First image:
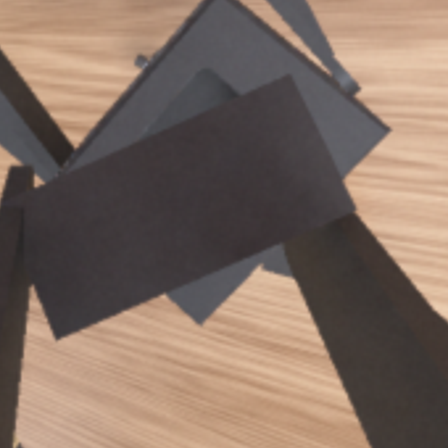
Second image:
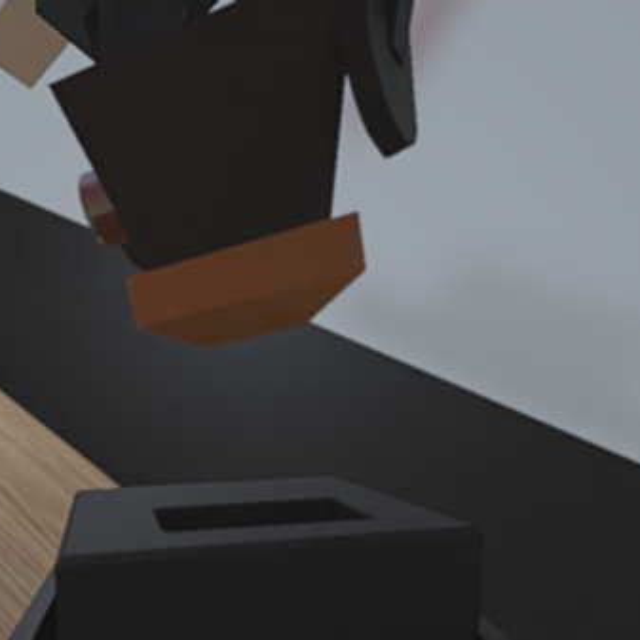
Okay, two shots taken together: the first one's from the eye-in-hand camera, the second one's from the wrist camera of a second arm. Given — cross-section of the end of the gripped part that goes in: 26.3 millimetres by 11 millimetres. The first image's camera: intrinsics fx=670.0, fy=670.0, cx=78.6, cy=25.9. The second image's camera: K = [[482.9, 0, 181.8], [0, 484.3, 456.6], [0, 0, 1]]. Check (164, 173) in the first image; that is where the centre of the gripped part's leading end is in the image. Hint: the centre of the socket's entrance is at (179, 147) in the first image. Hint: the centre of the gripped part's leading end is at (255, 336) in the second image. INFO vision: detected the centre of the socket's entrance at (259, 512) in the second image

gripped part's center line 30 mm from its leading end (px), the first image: (173, 205)
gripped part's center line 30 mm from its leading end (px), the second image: (204, 64)
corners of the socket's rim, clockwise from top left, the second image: (152, 508), (334, 497), (380, 517), (163, 532)
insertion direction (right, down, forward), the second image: [0.02, 0.99, 0.13]
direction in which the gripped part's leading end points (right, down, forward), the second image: [0.22, 0.95, 0.21]
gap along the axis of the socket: 22.9 mm
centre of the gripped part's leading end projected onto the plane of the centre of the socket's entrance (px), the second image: (256, 517)
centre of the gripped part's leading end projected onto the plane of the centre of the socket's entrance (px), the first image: (173, 134)
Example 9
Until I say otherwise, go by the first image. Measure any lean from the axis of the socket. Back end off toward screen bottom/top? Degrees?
Toward screen top, 11°
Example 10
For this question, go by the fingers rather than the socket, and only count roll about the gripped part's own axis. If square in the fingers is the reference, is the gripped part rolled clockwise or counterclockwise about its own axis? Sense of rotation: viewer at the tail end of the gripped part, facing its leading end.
counterclockwise
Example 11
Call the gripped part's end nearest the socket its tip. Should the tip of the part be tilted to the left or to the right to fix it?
The tip should be tilted to the right.
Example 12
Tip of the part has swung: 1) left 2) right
1
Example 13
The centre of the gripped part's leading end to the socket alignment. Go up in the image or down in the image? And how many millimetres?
down, 2.3 mm
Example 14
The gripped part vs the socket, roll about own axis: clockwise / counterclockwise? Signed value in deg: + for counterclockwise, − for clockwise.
-25
